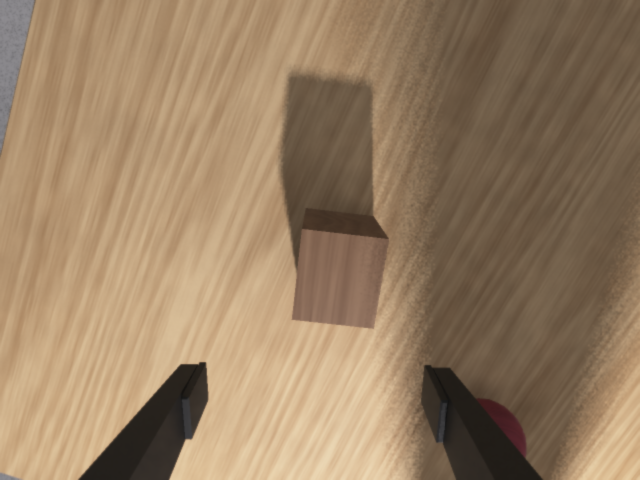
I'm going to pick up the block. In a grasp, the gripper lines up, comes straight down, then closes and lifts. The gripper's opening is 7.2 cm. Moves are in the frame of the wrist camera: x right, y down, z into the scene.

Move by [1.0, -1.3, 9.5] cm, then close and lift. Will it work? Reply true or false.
true

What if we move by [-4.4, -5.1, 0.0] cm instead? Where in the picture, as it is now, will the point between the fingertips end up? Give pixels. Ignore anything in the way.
[183, 231]

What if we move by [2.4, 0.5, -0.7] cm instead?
[391, 406]

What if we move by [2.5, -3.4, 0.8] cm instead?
[384, 277]
